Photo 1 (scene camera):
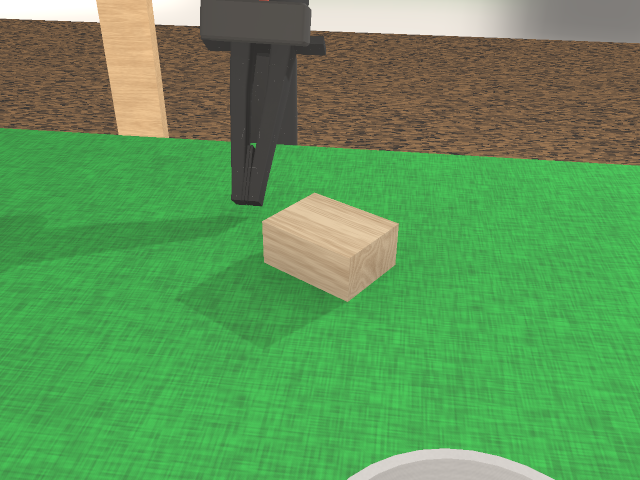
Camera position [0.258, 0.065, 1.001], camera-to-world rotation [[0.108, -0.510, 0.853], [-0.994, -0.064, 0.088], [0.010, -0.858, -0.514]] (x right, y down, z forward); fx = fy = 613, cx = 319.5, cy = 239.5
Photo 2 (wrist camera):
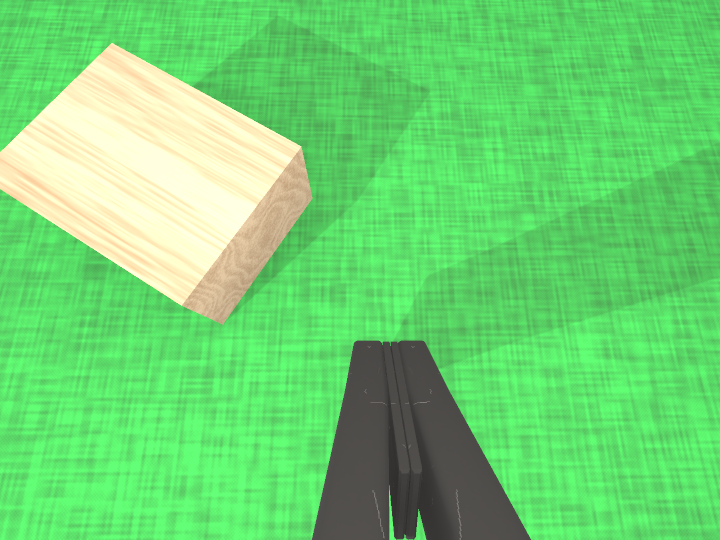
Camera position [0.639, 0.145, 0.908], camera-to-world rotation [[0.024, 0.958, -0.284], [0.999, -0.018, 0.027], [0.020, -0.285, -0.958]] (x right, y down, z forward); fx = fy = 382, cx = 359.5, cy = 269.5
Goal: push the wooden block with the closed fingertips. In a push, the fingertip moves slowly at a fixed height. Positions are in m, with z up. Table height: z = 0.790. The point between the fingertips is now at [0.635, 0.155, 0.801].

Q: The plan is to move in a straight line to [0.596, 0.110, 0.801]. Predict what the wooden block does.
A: It slides along with almost no turn.

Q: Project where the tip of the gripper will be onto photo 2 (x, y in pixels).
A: [229, 236]

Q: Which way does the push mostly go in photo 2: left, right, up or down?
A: left

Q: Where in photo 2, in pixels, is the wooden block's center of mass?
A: [169, 188]
